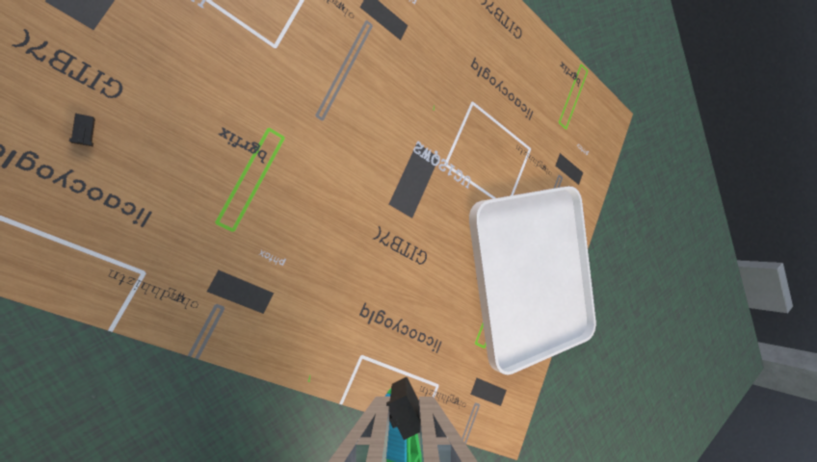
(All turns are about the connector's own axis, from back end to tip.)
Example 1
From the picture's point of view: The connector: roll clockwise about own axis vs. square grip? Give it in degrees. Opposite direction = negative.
-26

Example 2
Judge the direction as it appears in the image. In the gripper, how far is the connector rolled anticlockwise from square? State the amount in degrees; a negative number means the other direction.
26

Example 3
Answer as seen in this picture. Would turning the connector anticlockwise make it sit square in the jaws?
No
